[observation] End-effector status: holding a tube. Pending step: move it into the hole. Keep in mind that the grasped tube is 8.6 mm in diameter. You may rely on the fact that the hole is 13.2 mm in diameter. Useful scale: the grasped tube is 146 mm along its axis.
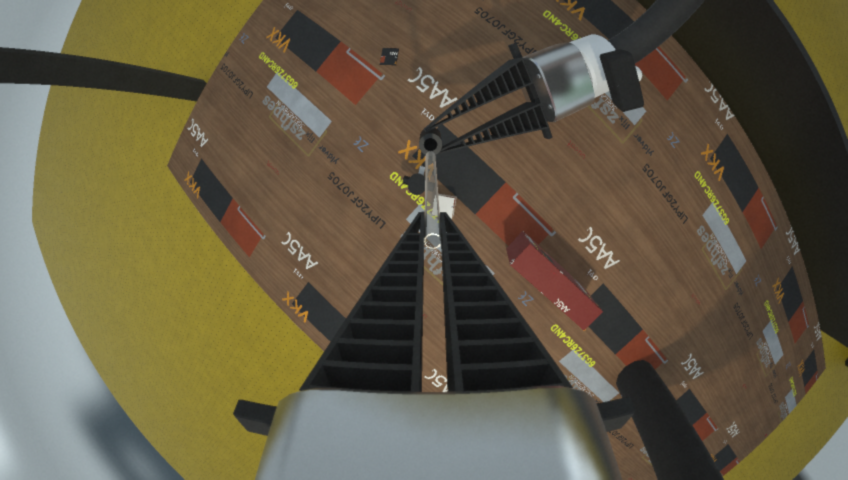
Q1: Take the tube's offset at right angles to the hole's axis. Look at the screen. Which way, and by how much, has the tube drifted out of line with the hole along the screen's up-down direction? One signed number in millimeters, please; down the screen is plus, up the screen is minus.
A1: +4 mm
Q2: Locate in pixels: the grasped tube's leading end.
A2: (430, 156)
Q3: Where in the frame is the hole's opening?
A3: (430, 144)
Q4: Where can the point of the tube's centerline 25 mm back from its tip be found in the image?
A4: (430, 164)
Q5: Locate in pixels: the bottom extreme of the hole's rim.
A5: (430, 151)
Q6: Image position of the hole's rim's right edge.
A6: (437, 144)
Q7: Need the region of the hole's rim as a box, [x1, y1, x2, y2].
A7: [423, 138, 437, 151]
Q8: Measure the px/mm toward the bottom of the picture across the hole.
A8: 1.0
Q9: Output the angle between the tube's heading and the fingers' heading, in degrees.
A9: 0
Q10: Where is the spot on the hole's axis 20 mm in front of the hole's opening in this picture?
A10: (430, 150)
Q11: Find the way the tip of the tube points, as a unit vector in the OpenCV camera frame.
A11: [-0.01, -0.49, 0.87]
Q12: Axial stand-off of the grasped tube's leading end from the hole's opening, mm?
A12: Can't tell exactly when looking along the axis: roughly 0 to 28 mm. A side view would help.
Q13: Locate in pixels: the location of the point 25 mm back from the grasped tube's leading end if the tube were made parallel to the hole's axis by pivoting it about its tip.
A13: (430, 164)
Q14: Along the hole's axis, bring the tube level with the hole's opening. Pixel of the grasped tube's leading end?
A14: (430, 149)
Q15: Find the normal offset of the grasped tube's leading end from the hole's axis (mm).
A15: 4
